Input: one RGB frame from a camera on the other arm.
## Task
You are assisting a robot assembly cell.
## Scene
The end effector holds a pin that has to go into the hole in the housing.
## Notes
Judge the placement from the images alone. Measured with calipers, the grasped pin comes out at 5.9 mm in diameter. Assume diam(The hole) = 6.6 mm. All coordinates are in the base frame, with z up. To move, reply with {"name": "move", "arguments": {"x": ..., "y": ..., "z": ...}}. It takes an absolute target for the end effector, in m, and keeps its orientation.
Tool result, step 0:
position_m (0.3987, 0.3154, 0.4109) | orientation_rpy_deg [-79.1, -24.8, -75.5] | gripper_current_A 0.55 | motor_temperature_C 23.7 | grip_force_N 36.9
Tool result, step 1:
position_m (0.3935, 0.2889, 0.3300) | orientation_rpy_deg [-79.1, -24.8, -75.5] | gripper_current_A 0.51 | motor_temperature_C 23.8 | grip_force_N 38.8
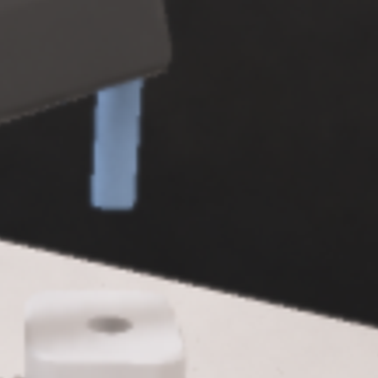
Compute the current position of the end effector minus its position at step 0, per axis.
(-0.0052, -0.0265, -0.0809)
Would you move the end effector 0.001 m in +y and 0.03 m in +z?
{"name": "move", "arguments": {"x": 0.3935, "y": 0.2899, "z": 0.3600}}
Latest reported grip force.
38.8 N
